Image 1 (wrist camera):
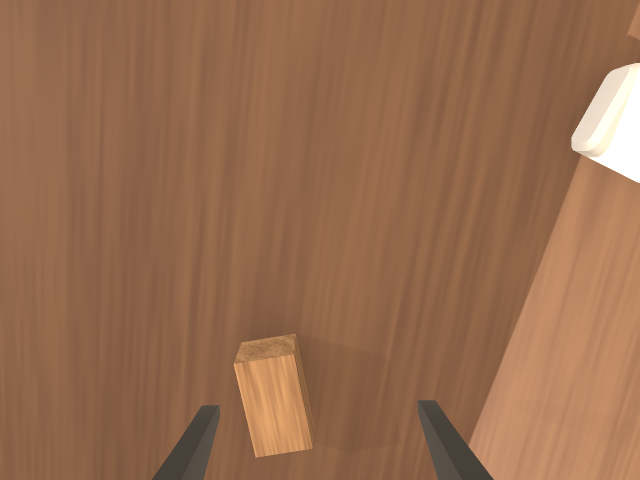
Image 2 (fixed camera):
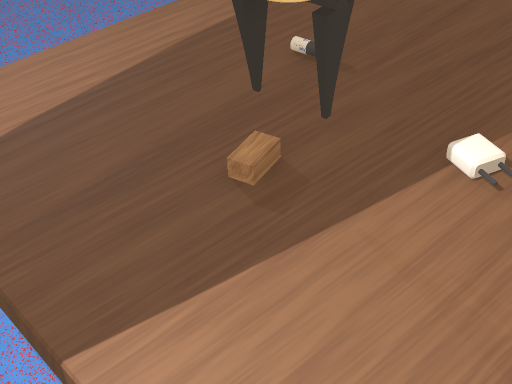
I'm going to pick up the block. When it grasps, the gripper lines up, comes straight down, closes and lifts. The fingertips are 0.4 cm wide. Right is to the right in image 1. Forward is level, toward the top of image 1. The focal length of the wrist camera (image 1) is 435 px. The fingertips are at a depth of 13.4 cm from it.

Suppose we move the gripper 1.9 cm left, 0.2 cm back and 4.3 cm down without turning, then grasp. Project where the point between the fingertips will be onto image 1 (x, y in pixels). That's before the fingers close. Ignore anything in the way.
(271, 349)

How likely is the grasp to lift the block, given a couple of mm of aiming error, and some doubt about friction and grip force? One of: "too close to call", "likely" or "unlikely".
too close to call
